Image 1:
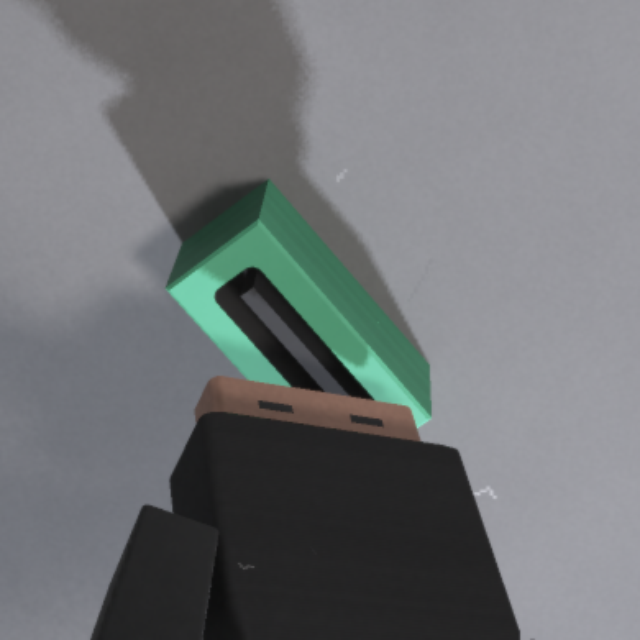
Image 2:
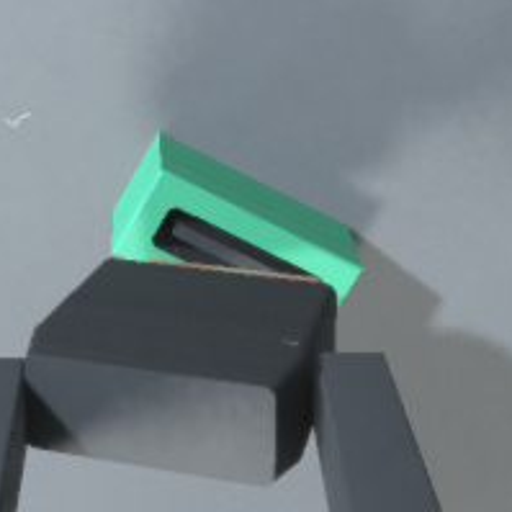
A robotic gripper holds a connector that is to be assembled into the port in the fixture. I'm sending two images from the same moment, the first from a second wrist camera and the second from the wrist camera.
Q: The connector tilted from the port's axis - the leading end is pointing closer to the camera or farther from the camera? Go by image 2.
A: farther
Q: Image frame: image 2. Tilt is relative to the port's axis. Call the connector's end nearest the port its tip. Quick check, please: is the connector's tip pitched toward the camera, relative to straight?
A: No
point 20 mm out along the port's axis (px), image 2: x=253, y=347
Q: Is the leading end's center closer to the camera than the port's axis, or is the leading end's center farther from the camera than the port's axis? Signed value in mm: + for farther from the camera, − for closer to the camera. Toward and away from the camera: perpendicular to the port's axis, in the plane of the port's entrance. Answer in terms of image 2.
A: -1.3
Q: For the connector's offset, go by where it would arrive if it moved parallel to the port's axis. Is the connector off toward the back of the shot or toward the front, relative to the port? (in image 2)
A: Toward the front
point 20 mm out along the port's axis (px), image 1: x=285, y=452
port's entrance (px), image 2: x=238, y=262
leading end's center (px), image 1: x=305, y=409
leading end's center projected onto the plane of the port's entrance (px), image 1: x=310, y=368
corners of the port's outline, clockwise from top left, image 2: x=171, y=204, x=328, y=281, x=303, y=319, x=148, y=244
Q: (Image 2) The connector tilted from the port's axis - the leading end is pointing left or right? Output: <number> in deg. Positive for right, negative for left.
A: 17
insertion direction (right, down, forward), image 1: [0.03, -0.27, 0.96]
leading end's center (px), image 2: x=231, y=291
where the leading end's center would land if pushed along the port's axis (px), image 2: x=225, y=255
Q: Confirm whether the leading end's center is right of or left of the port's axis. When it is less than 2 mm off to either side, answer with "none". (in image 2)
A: none
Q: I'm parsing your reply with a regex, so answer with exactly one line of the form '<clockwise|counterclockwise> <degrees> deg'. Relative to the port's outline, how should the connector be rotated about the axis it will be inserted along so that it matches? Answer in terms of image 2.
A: clockwise 29 deg
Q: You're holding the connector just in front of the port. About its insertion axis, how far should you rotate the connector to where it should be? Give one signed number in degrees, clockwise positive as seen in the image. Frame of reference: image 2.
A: +29°
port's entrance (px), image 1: x=299, y=355
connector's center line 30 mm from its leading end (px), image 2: x=162, y=393
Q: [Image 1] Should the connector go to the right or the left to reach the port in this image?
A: The left
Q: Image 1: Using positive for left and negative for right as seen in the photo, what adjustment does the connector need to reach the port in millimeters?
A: +1.4 mm
